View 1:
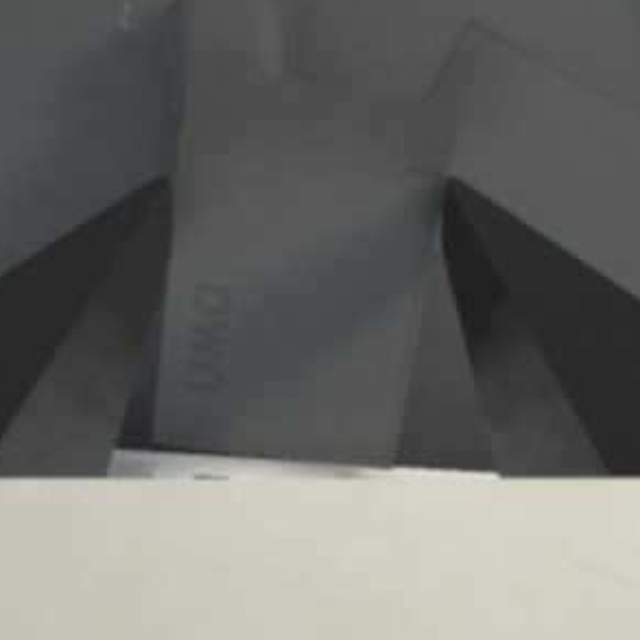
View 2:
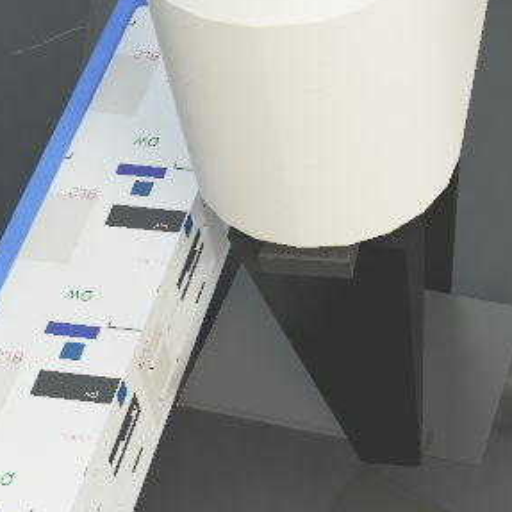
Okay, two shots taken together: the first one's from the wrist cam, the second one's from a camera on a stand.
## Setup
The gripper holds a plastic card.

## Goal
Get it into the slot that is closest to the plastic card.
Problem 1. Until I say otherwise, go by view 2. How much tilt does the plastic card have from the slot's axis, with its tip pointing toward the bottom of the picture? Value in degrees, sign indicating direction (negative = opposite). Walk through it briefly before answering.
Tip at (211, 328)
50 mm back along its center line: (379, 361)
If it were straight, that would be at (383, 347)
The difference has a component of 13.9 px toward the bottom of the picture
At about 3.59 px/mm, that's 13.9 / 3.59 = 3.9 mm
Its back end leans asin(3.9 / 50) = 4° that way, so its tip points toward the top of the picture
=> -4

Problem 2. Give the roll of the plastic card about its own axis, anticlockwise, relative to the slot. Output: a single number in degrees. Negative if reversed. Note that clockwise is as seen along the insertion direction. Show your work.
Across its tip, its midline runs from (178, 401) to (242, 260)
Matched to the slot, that would run from (178, 398) to (243, 263)
So it's rolled about 2° anticlockwise
=> 2

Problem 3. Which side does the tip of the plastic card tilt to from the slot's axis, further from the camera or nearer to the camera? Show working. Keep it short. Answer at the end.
If it were straight, the plastic card would be seen about 73° from end-on
It's seen about 70° from end-on
Its back end leans 73 - 70 = 3° nearer to the camera, so its tip points further from the camera
=> Further

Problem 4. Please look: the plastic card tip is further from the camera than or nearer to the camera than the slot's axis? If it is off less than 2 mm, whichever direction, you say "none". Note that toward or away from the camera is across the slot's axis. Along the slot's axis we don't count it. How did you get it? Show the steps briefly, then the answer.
View 2: tip at (211, 328), slot at (187, 328)
View 1: tip at (272, 456), slot at (274, 482)
Let g be the gap along the axis, d the offset away from view 2's camera, and s the offset downward in view 2
s ≈ -0.6 mm
In view 2 it looks 6.7 mm out along the axis: 0.95 g + 0.31 d = 6.7
In view 1 it looks -0.7 mm across the axis (right is positive): -0.57 d + 0.82 s = -0.7
Solving: g = 6.9 mm, d = 0.4 mm
=> none

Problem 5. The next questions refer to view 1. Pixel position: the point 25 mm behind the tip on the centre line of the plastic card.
(286, 358)

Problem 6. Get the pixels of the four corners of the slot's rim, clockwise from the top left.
(153, 471), (397, 486), (398, 494), (150, 478)

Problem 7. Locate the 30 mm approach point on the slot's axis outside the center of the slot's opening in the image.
(278, 365)

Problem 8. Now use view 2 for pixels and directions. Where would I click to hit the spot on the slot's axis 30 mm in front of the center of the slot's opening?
(290, 339)

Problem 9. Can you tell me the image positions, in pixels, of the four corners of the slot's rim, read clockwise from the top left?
(214, 252), (215, 259), (159, 409), (157, 403)

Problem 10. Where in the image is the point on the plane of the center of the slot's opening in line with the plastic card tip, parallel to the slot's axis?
(188, 326)

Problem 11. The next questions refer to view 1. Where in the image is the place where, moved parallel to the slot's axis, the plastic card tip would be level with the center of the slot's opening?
(271, 482)
